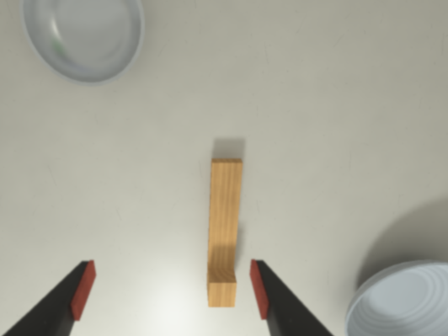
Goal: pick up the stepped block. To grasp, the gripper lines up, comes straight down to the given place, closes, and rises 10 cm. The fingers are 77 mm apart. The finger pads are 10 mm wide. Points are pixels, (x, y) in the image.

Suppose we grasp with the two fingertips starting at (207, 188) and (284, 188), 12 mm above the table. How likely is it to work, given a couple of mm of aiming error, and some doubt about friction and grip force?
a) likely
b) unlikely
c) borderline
c
